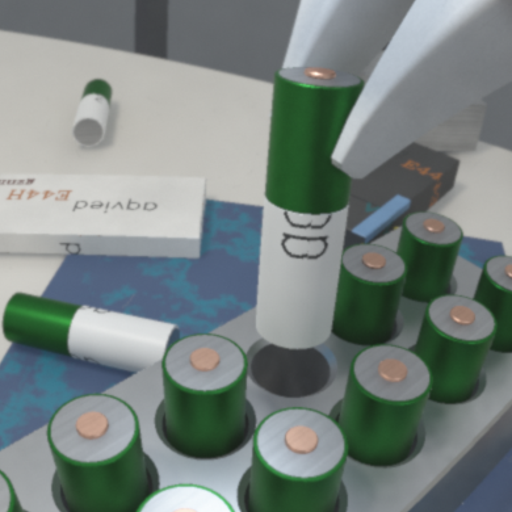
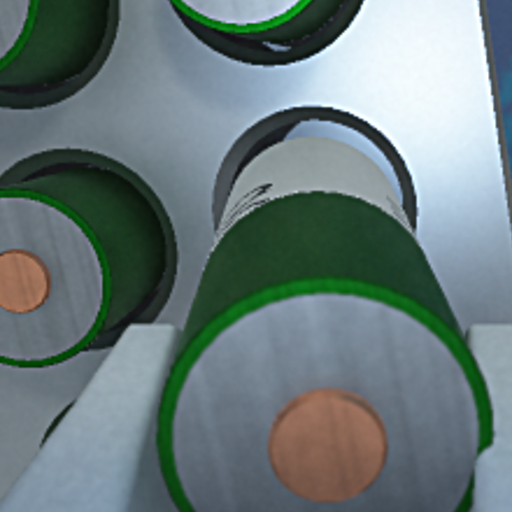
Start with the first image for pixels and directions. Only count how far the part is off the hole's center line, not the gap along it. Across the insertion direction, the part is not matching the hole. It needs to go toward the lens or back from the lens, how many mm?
Toward the lens, 1 mm.

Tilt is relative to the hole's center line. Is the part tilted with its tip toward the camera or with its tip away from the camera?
It's tilted 7° with its tip toward the camera.

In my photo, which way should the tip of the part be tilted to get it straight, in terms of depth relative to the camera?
Away from the camera

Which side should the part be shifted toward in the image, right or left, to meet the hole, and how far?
Right, 1 mm
